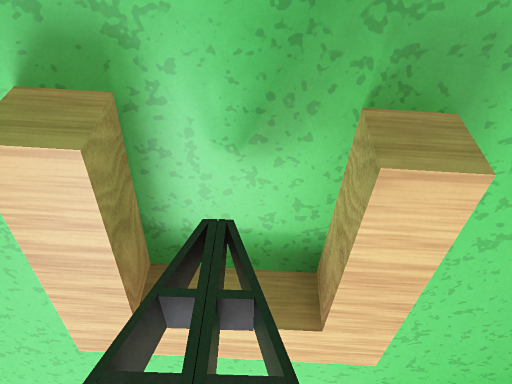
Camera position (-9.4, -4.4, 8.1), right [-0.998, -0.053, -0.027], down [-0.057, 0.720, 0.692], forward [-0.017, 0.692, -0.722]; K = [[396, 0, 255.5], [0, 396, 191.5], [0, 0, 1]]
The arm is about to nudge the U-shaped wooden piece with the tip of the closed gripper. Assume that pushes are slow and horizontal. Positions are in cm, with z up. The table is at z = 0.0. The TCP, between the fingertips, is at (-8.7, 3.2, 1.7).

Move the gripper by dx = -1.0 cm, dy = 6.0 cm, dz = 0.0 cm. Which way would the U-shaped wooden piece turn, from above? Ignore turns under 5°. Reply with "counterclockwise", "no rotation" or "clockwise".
no rotation

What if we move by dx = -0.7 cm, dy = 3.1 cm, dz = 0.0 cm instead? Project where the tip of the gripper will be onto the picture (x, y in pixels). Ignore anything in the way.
(243, 297)

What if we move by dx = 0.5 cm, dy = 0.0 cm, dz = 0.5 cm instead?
(196, 244)

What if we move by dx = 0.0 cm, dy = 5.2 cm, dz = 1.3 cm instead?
(216, 369)

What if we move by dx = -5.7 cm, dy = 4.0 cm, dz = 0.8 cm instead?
(403, 345)

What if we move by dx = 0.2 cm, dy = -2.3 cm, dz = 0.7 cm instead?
(204, 180)
